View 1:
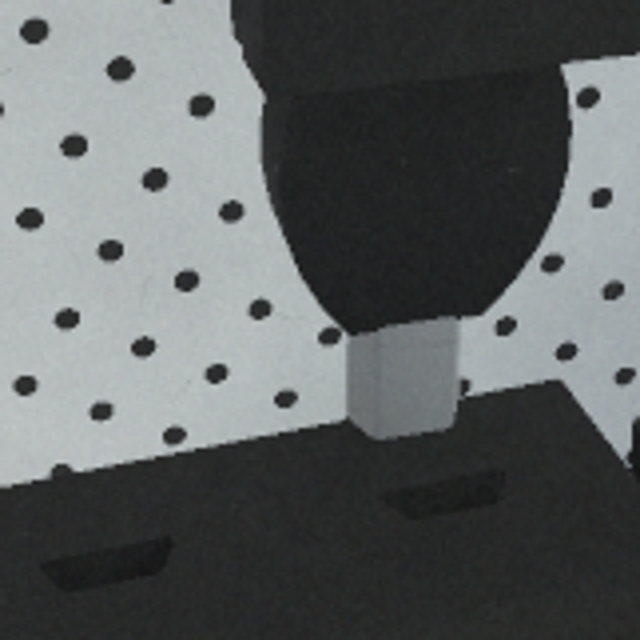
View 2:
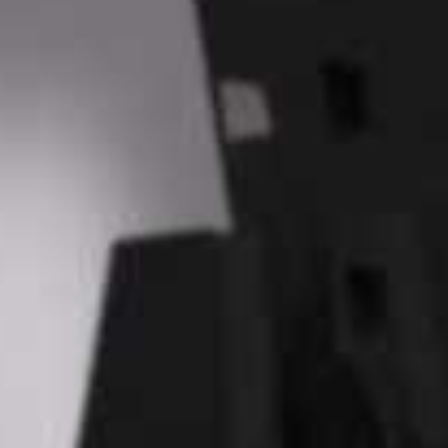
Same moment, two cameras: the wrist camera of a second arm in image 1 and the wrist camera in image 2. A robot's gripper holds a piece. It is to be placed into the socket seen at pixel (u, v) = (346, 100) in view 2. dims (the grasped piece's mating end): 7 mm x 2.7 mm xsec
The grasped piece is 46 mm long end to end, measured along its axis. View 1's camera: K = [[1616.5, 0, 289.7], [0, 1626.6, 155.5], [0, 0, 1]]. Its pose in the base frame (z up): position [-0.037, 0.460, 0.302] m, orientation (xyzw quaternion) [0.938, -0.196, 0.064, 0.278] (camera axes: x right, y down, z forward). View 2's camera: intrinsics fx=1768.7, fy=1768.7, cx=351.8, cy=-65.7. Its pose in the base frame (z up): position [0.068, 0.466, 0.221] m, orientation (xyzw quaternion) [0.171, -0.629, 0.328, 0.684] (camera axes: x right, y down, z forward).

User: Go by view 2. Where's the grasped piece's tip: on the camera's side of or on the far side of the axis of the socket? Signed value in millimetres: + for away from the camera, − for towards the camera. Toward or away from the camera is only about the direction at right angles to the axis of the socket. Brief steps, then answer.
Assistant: View 2: tip at (244, 116), socket at (346, 100)
View 1: tip at (407, 421), socket at (448, 496)
Let g be the gap along the axis, d the offset away from view 2's camera, and s the offset to the right in view 2
s ≈ -7.4 mm
In view 2 it looks 0.1 mm out along the axis: 0.59 g + 0.8 d + 0.04 s = 0.1
In view 1 it looks 4.4 mm out along the axis: 0.81 g - 0.16 d - 0.56 s = 4.4
Solving: g = 0.4 mm, d = 0.2 mm
Answer: 0.2

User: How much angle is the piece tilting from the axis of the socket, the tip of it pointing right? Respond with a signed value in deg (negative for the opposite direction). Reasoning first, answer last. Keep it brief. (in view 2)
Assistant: Tip at (244, 116)
30 mm back along its center line: (322, 410)
If it were straight, that would be at (265, 430)
The difference has a component of 58.9 px right
At about 17.56 px/mm, that's 58.9 / 17.56 = 3.4 mm
Its tail end leans asin(3.4 / 30) = 7° that way, so its tip points left
Answer: -7

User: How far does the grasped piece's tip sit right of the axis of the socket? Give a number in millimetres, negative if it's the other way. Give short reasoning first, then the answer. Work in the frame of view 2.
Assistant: Tip at (244, 116), socket at (346, 100)
Gap along the axis ≈ 0.3 mm
Pushed straight in, it lands at (244, 114)
Its miss has a component of 103.2 px left
Scale that way ≈ 13.93 px/mm
Offset = 103.2 / 13.93 = 7.4 mm
Answer: -7.4

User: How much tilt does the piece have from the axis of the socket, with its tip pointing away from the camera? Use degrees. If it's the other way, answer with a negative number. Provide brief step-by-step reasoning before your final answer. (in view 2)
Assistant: If it were straight, the piece would be seen about 37° from end-on
It's seen about 35° from end-on
Its tail end leans 37 - 35 = 2° towards the camera, so its tip points away from the camera
Answer: 2
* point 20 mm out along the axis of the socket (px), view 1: (437, 169)
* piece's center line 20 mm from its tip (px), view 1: (415, 127)
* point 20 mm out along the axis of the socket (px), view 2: (375, 289)
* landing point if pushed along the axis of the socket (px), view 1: (407, 426)

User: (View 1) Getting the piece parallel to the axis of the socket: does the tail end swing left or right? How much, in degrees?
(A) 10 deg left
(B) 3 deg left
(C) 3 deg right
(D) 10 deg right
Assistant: B

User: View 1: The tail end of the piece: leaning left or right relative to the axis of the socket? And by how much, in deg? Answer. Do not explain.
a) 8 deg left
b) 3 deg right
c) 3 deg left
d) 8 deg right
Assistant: b

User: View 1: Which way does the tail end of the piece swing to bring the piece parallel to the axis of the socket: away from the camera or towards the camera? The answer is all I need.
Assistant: away
